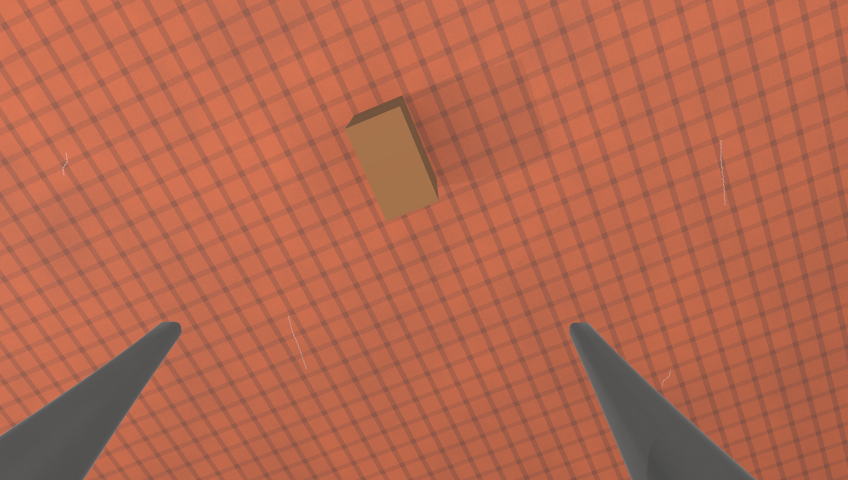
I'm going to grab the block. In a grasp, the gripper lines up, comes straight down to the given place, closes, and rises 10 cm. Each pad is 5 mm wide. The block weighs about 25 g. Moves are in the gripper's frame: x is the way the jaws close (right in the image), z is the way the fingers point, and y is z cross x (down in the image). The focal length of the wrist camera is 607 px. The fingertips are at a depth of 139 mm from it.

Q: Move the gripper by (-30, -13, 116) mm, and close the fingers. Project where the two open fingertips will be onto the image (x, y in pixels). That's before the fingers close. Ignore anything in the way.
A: (208, 161) and (431, 162)

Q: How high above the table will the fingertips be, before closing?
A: 16 mm

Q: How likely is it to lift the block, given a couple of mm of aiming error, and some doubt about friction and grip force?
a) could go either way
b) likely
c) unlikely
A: b

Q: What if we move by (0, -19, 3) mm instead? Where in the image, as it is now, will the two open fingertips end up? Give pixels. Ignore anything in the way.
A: (175, 246) and (573, 247)

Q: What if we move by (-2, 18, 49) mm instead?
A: (238, 306) and (520, 306)

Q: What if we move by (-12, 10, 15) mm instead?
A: (159, 334) and (505, 335)

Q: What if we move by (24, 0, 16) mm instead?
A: (300, 298) and (650, 299)
